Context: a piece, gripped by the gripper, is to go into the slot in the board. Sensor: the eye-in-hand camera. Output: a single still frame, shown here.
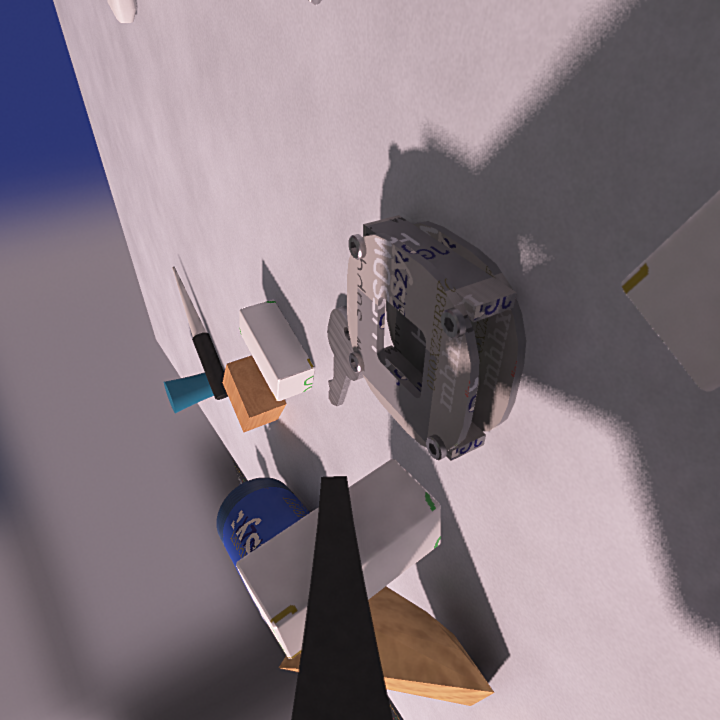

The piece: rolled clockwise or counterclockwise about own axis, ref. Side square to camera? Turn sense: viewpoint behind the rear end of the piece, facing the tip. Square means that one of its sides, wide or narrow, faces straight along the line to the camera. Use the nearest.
counterclockwise
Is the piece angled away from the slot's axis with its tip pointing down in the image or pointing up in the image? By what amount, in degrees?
up, 9 degrees
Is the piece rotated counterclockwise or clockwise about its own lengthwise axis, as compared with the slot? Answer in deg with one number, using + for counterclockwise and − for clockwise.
0
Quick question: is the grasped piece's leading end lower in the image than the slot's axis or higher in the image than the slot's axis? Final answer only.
lower
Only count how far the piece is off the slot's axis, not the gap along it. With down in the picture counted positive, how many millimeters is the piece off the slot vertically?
28.7 mm
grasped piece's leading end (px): [417, 500]
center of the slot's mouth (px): [399, 347]
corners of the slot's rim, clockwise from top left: [378, 293], [427, 335], [420, 402], [376, 357]
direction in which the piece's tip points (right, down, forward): [0.80, -0.46, 0.38]
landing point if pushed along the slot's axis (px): [447, 485]
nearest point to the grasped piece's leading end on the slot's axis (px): [367, 359]
